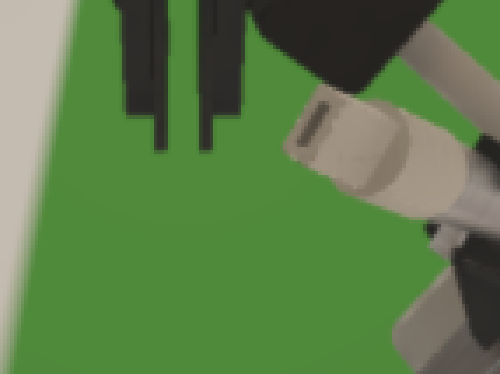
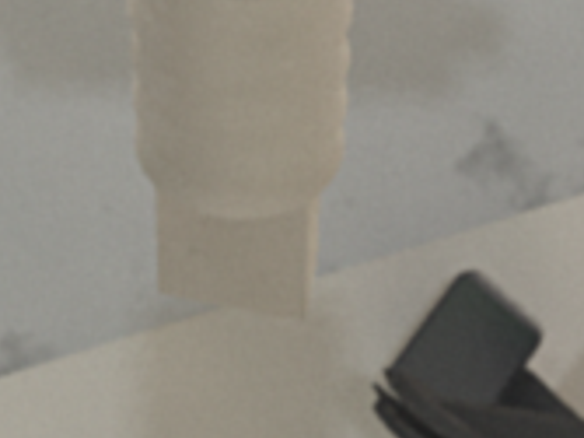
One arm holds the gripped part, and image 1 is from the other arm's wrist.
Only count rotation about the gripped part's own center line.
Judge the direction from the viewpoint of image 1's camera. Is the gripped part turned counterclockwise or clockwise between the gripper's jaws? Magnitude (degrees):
12.9° counterclockwise

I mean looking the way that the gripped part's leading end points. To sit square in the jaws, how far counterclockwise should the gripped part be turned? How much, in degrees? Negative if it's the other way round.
12.9

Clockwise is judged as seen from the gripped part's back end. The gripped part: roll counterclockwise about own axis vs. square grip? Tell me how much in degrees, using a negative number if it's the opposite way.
-12.9

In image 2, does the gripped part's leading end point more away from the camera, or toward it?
Away
